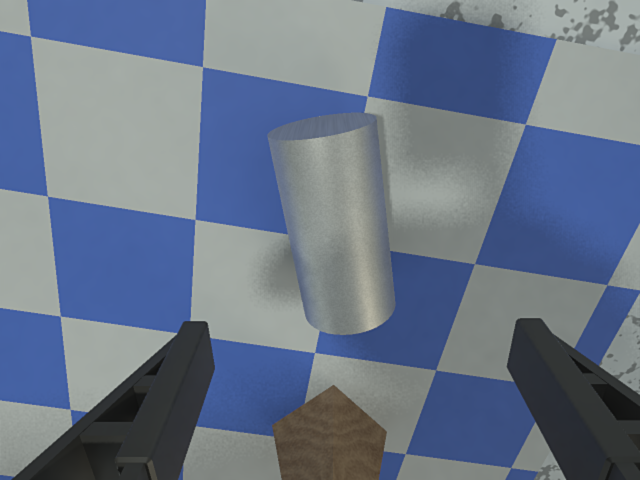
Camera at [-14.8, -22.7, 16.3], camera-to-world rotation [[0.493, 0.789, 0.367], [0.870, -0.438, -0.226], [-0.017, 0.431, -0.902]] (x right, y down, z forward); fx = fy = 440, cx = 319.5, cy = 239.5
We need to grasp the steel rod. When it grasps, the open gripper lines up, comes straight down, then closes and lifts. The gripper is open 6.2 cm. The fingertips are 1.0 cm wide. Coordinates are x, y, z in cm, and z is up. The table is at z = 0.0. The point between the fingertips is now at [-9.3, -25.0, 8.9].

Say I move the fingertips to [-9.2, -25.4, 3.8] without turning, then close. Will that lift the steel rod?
No.
